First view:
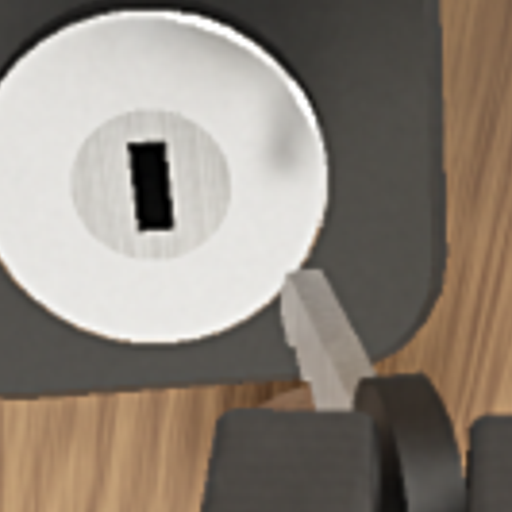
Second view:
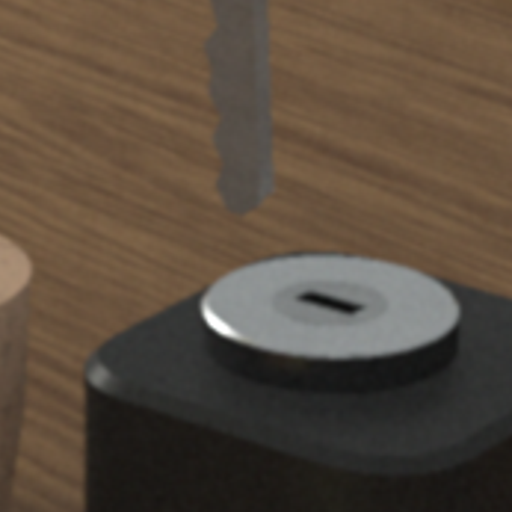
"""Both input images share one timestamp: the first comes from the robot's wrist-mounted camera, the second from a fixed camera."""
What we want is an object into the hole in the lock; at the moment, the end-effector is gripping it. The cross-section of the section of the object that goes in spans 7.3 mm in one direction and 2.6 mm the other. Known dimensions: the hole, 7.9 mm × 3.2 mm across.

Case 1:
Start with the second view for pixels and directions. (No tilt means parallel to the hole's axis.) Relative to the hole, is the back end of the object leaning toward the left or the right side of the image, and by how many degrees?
Toward the left side, 2 degrees
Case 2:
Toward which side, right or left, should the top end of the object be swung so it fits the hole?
right
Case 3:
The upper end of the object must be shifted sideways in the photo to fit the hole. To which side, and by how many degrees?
Right, 2°
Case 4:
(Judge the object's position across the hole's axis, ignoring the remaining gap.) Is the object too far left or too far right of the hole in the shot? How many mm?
Left, 10.1 mm
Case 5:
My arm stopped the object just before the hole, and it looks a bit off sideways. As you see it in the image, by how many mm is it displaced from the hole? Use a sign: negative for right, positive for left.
+10.1 mm
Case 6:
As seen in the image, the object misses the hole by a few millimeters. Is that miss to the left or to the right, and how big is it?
To the left, 10.1 mm
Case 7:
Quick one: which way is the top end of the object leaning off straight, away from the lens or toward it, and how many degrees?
Toward the lens, 8°
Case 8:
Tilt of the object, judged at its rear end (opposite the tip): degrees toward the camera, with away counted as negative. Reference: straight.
8°
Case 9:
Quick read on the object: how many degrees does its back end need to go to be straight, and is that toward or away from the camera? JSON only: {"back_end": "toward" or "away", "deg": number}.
{"back_end": "away", "deg": 8}
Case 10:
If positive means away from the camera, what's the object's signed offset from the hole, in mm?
-6.6 mm
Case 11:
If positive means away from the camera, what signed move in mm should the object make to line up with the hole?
+6.6 mm
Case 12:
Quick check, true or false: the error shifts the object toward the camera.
True
